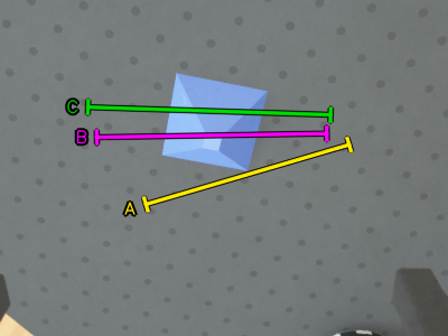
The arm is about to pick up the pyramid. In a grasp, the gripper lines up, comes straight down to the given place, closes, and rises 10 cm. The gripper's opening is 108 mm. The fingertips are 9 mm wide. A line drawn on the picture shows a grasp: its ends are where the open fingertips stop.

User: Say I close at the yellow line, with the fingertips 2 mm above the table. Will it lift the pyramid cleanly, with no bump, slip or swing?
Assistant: No.
